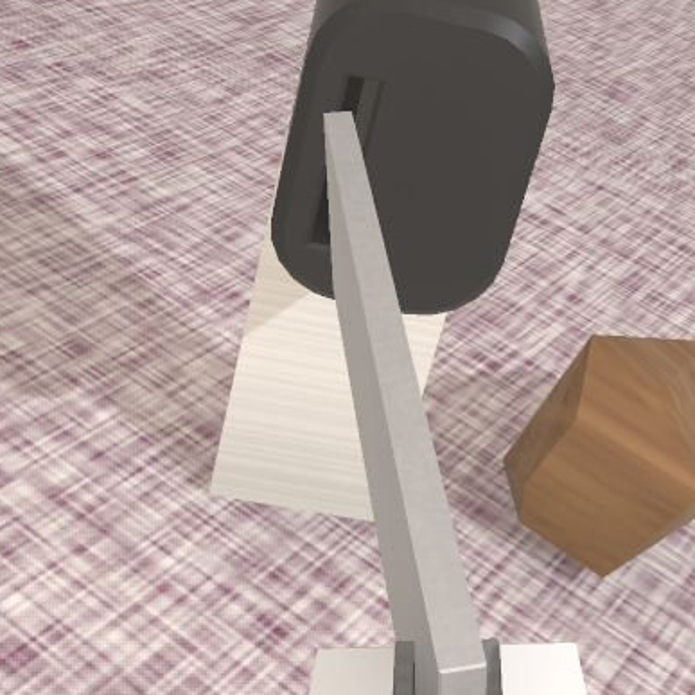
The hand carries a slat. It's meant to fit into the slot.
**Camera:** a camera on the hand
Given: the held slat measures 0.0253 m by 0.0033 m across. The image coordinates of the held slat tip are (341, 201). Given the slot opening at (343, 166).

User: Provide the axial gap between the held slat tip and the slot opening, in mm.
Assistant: 14 mm
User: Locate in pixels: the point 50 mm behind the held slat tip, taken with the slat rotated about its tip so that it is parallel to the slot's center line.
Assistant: (312, 471)
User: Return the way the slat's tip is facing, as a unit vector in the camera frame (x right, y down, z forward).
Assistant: [-0.21, -0.49, 0.84]
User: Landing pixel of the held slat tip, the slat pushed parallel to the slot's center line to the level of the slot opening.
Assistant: (347, 149)
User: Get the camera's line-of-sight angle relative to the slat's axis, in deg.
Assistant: 32 degrees
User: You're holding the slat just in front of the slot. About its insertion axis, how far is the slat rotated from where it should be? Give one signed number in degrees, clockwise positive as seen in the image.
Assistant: -14°
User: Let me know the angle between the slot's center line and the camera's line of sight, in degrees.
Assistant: 28 degrees
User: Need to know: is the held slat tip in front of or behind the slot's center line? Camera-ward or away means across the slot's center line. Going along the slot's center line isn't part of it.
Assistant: in front
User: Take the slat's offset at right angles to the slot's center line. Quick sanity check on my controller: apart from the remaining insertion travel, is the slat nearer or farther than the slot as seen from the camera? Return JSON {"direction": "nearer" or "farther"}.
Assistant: {"direction": "nearer"}
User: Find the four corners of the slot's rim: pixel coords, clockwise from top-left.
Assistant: (348, 77), (379, 84), (338, 249), (309, 244)
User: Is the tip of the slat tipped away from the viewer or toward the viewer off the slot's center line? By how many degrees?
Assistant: 0 degrees
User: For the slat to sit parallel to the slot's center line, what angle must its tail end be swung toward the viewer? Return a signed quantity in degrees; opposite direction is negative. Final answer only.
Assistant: 0
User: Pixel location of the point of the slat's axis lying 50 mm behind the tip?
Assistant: (398, 477)
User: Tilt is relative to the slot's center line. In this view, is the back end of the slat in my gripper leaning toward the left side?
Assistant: No
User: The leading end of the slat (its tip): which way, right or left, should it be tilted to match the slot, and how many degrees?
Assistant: Right, 9°
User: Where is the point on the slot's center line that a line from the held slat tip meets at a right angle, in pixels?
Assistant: (337, 220)
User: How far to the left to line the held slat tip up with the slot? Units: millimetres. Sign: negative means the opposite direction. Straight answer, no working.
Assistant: 0
